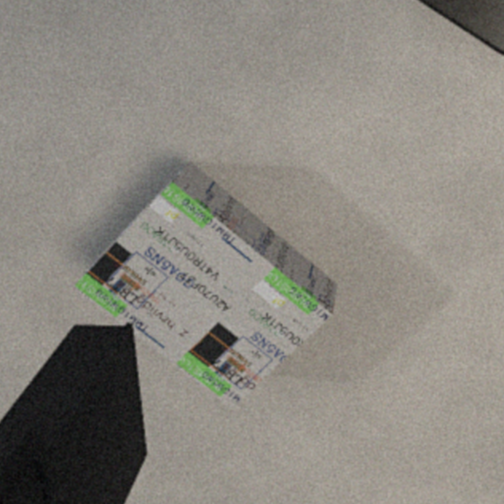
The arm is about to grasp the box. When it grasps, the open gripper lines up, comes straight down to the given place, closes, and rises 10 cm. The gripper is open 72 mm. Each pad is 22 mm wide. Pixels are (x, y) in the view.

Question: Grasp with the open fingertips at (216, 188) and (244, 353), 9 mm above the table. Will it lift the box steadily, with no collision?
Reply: No
